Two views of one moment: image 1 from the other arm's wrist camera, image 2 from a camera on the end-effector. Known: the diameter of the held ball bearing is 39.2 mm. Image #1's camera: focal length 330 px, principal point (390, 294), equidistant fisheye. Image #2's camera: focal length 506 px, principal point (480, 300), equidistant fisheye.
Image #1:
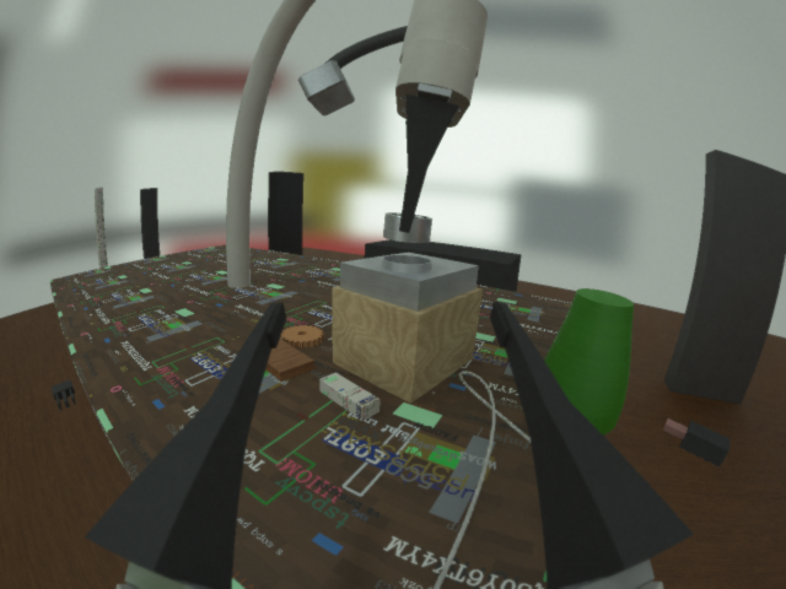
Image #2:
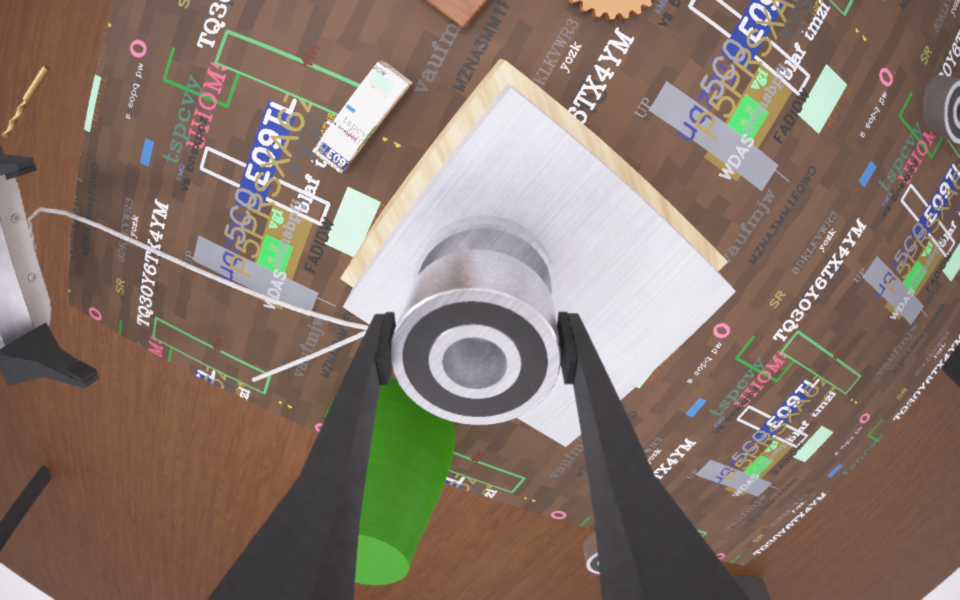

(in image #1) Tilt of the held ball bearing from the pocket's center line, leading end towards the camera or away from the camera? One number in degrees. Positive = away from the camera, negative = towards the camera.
2
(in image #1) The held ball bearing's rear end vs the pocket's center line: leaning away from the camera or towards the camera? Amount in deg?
Towards, 2 degrees
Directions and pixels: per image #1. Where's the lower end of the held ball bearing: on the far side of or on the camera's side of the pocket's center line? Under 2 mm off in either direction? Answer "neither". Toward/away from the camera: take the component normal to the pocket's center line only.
neither
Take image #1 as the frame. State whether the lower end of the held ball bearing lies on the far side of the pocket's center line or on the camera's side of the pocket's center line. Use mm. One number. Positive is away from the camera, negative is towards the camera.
-1
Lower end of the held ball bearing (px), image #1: (406, 238)
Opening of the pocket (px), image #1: (407, 259)
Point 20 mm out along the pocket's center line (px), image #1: (408, 235)
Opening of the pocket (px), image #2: (483, 292)
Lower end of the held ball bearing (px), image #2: (479, 318)
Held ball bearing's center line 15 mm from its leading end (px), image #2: (475, 352)
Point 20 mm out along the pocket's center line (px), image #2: (483, 327)
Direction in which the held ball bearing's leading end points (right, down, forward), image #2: [0.05, -0.51, 0.86]
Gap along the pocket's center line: 18 mm
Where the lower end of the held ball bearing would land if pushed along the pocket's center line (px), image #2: (480, 287)
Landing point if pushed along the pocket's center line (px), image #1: (405, 259)
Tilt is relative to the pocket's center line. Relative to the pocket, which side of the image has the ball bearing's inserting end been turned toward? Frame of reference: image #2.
Right
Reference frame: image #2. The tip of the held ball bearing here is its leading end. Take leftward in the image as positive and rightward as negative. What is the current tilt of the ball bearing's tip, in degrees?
-2°
